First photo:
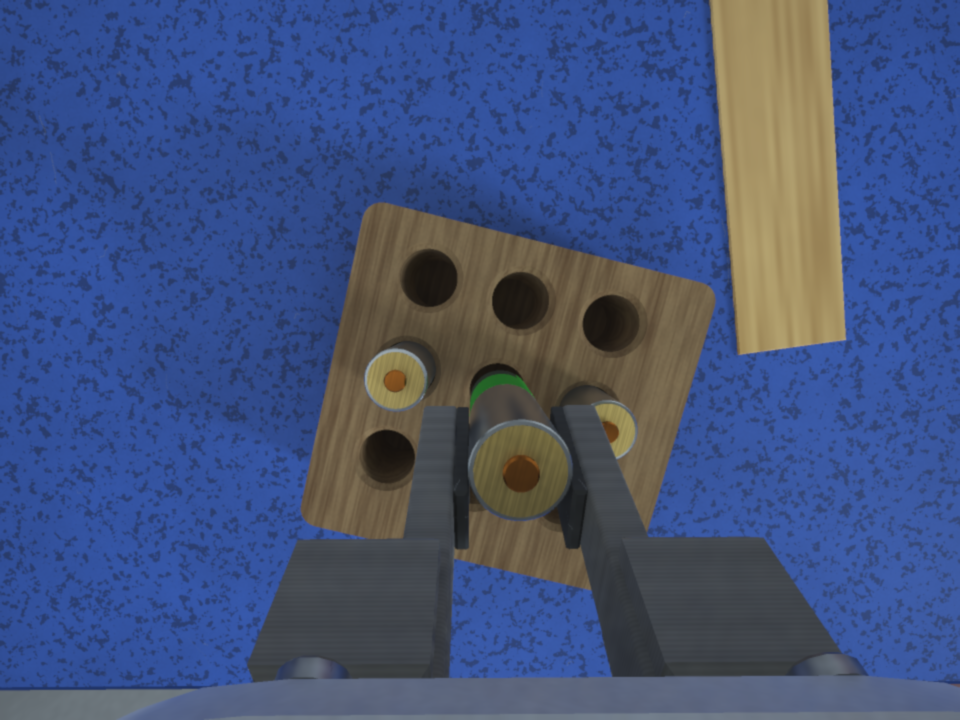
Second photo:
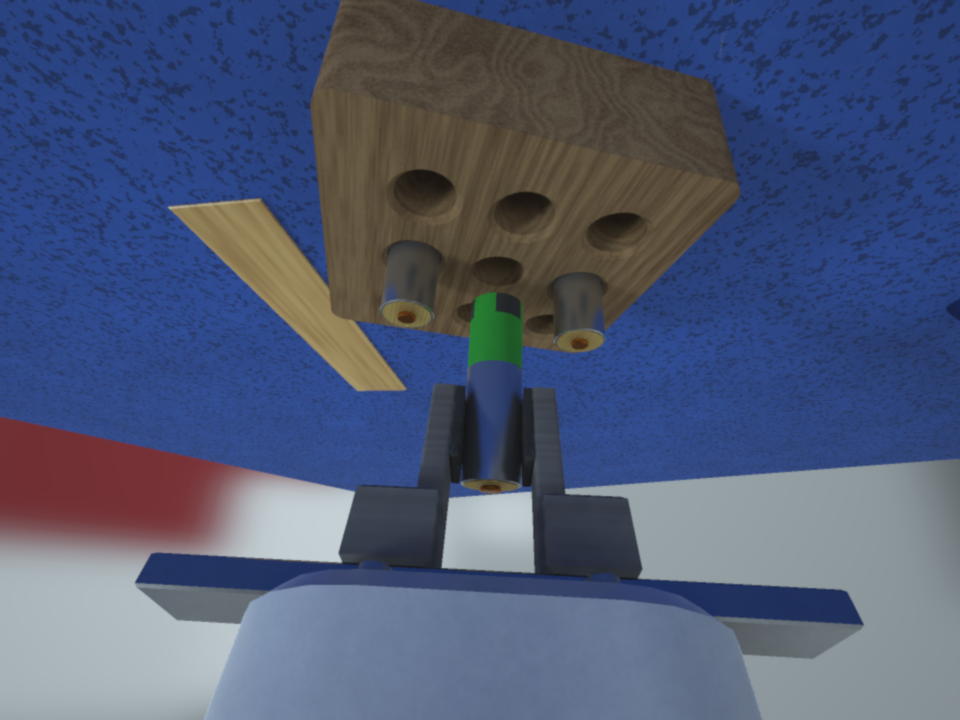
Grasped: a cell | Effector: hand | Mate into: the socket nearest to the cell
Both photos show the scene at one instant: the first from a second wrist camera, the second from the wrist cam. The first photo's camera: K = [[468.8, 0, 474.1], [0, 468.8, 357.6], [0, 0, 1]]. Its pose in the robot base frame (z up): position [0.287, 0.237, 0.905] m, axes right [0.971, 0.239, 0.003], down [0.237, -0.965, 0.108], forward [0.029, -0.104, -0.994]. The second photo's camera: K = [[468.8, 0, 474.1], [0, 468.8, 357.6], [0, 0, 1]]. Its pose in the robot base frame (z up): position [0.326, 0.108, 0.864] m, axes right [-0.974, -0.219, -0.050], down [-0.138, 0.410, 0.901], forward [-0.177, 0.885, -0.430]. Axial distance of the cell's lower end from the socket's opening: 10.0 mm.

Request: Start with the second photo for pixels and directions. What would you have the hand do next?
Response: It's lined up and straight, so guide it straight in.
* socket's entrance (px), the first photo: [497, 392]
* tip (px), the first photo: [499, 399]
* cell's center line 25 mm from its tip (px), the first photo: [507, 425]
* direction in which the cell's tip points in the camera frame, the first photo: [0.00, -0.11, 0.99]
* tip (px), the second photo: [497, 305]
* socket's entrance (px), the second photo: [497, 275]
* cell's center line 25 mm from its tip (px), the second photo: [494, 388]
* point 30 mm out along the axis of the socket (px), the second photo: [494, 370]
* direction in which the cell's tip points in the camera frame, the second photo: [0.05, -0.90, 0.43]
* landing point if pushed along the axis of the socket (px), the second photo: [498, 276]
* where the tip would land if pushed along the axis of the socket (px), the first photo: [497, 392]
